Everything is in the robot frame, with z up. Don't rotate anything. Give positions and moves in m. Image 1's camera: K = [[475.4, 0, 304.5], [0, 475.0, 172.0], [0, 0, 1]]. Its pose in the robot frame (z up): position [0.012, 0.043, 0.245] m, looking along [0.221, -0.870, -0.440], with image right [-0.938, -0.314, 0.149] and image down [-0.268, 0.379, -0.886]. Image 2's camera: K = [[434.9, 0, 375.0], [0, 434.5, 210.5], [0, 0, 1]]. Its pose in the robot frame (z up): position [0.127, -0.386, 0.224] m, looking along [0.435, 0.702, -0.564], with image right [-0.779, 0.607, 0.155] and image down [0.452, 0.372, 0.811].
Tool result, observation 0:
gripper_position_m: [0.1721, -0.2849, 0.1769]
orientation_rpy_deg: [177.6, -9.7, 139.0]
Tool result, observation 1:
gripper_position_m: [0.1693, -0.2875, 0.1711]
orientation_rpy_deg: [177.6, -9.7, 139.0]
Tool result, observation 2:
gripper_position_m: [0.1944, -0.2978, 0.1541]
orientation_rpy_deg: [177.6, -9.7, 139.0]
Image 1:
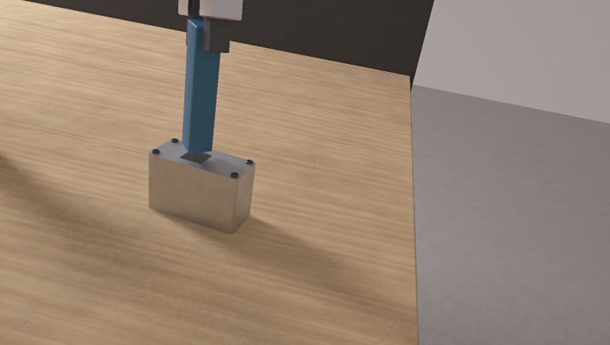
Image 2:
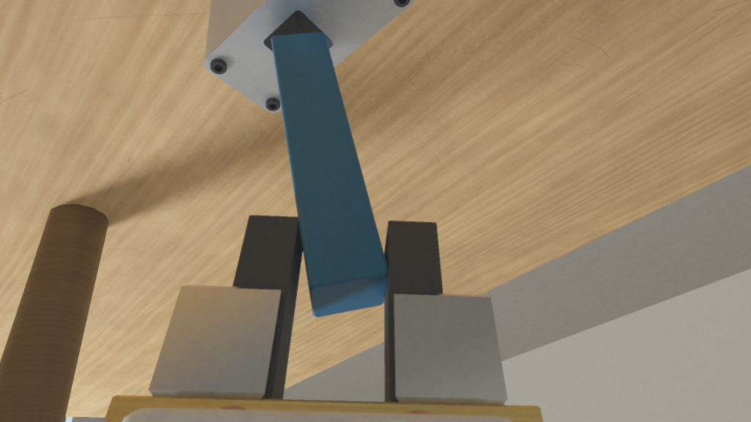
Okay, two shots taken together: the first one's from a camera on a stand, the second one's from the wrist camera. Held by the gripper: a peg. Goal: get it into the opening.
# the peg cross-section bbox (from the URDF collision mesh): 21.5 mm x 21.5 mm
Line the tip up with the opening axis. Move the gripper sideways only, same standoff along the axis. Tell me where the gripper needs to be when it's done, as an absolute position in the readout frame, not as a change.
[0.1944, -0.2978, 0.1541]
